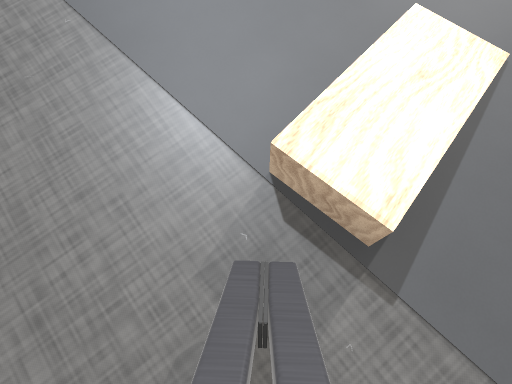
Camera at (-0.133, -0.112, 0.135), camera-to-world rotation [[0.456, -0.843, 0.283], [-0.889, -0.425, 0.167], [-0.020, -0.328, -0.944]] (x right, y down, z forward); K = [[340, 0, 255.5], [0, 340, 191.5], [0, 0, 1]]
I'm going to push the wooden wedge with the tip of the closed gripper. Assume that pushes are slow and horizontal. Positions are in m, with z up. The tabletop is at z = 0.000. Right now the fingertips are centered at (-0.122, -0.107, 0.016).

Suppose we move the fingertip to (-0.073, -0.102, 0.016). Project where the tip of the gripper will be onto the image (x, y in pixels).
(309, 151)

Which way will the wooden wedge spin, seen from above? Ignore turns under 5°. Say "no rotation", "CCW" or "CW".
CW

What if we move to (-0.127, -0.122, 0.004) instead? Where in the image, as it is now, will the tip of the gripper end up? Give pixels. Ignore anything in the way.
(295, 309)

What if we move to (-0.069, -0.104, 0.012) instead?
(316, 150)

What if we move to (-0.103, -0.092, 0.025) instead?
(251, 198)

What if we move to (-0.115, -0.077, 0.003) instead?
(206, 227)
